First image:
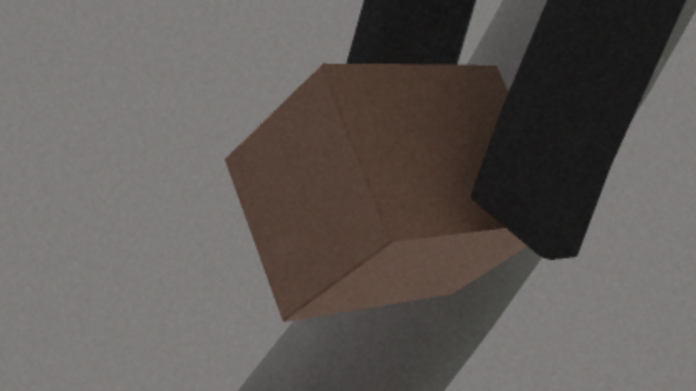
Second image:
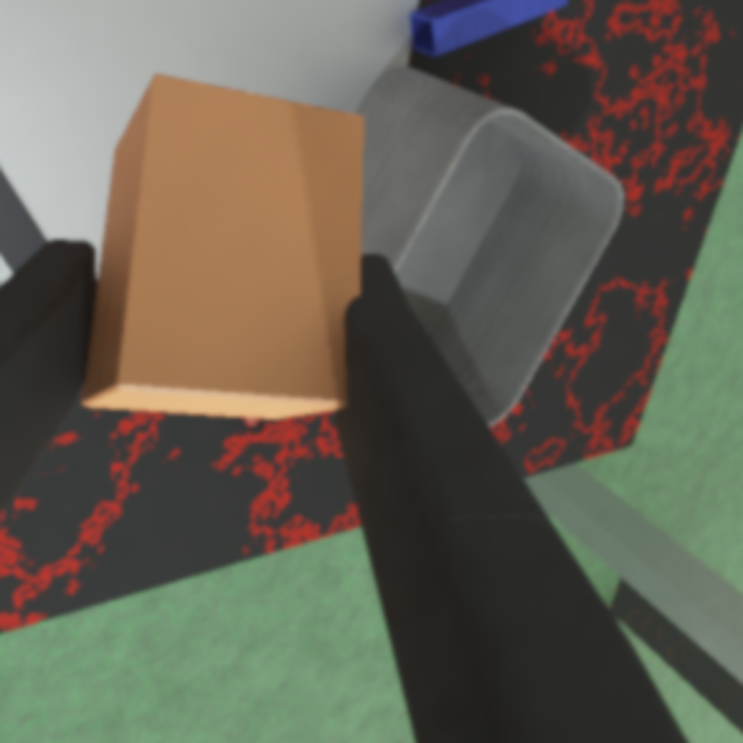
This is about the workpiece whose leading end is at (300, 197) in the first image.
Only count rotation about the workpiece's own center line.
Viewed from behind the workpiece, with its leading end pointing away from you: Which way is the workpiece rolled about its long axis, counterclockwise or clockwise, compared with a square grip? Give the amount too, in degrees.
Clockwise, 19.8°
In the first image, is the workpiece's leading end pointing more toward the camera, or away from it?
Toward
